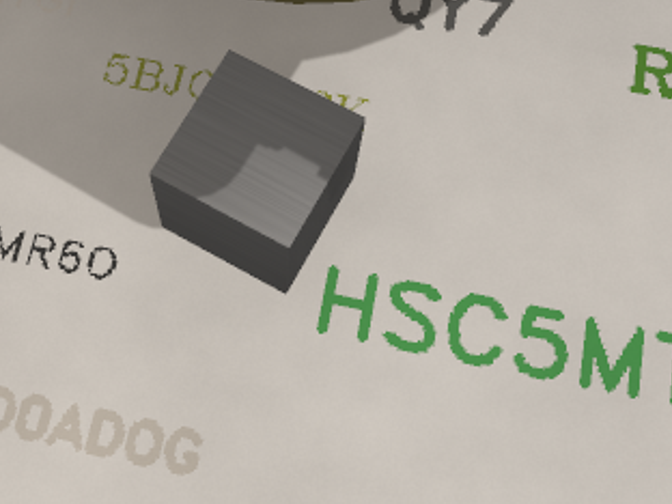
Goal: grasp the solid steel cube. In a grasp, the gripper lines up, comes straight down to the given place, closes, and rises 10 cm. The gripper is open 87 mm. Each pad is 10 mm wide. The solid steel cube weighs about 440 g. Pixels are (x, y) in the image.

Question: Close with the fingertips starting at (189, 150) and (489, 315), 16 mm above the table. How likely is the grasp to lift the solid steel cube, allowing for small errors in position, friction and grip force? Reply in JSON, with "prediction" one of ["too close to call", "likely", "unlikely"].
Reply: {"prediction": "too close to call"}
